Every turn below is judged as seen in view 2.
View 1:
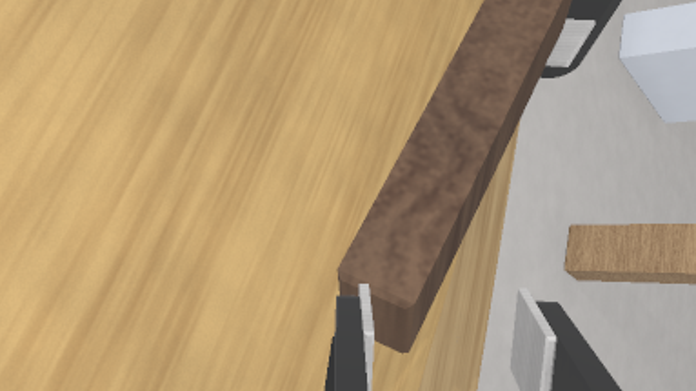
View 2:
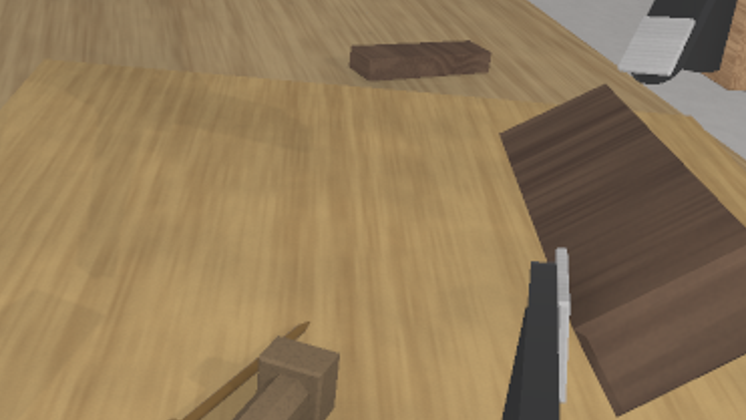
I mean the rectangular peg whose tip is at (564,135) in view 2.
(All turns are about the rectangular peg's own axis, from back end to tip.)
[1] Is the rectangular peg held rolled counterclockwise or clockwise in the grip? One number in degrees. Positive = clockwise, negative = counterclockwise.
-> -26
